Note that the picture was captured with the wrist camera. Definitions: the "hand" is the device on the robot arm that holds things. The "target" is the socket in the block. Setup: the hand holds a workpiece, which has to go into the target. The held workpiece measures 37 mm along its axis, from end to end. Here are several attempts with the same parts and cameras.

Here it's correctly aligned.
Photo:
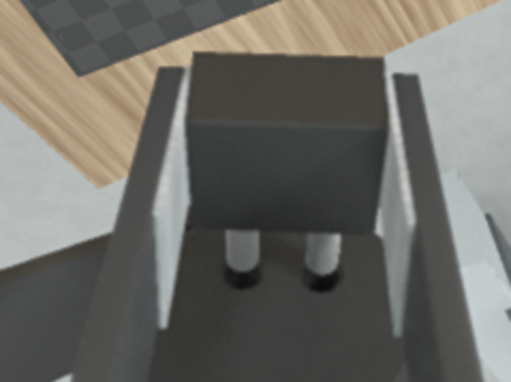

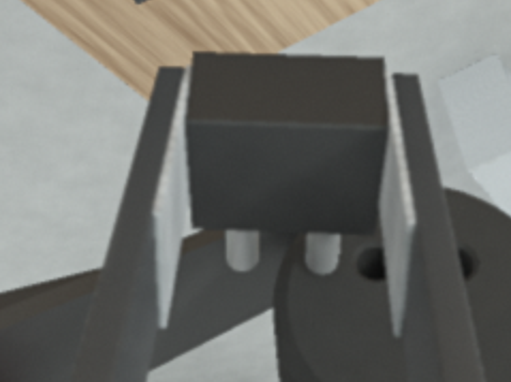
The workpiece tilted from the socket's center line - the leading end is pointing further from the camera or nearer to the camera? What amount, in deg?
Nearer, 6.8 deg
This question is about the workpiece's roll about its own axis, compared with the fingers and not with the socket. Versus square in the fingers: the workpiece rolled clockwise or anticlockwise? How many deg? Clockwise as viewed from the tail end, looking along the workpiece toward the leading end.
0.0 deg

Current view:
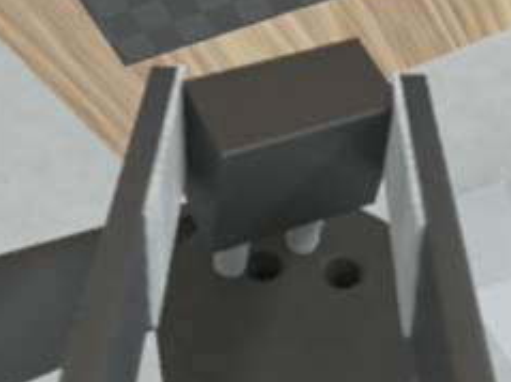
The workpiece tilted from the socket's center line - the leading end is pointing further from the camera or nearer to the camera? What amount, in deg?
Further, 2.9 deg
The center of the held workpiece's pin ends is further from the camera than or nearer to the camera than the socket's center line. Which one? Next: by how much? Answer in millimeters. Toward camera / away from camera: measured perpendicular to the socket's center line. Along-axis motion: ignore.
Further, 1.5 mm
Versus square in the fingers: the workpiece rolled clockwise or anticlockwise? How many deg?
Anticlockwise, 25.9 deg

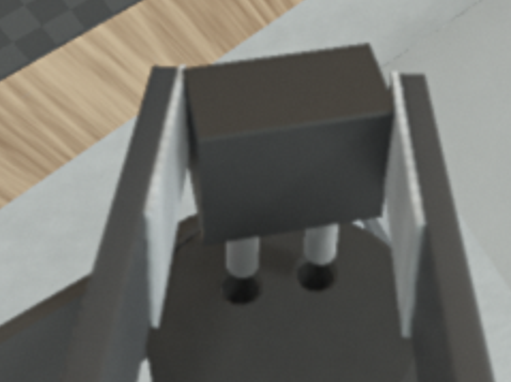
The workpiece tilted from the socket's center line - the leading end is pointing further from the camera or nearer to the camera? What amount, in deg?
0.0 deg
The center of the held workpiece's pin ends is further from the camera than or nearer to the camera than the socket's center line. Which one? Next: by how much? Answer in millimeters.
0.0 mm
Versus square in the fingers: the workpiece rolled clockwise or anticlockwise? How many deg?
Anticlockwise, 14.0 deg

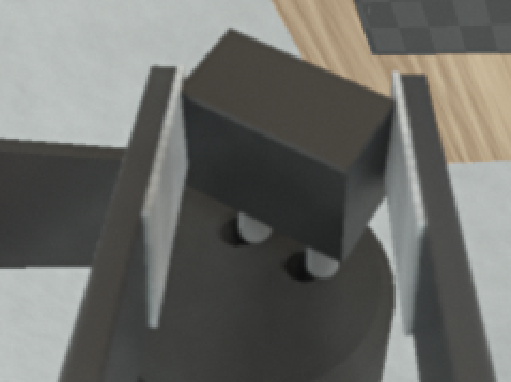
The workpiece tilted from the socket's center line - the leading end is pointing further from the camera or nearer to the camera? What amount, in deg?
Further, 5.7 deg
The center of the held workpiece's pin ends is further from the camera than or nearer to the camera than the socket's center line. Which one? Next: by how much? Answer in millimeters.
Nearer, 0.3 mm
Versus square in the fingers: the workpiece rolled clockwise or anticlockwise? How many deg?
Clockwise, 29.7 deg

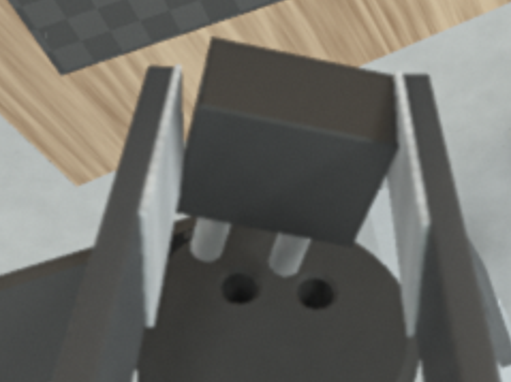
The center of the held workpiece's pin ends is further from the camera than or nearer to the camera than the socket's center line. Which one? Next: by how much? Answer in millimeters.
0.0 mm
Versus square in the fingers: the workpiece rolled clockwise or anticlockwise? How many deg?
Clockwise, 2.0 deg

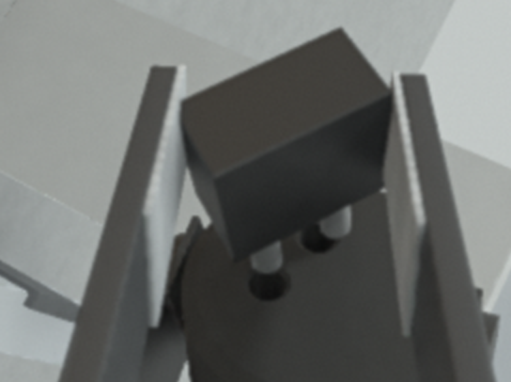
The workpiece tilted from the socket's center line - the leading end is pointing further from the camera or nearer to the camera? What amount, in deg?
Further, 7.6 deg
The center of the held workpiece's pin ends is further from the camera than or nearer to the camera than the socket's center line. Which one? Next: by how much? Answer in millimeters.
Further, 1.6 mm
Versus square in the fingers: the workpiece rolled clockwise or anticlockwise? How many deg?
Anticlockwise, 29.3 deg

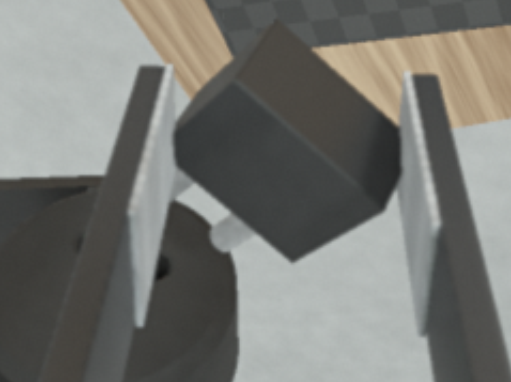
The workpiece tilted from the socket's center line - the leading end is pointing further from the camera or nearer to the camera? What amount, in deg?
Further, 19.9 deg
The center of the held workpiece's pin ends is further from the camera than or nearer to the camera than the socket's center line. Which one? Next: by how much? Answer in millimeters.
Nearer, 9.0 mm
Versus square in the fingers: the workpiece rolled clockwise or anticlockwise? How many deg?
Clockwise, 26.1 deg
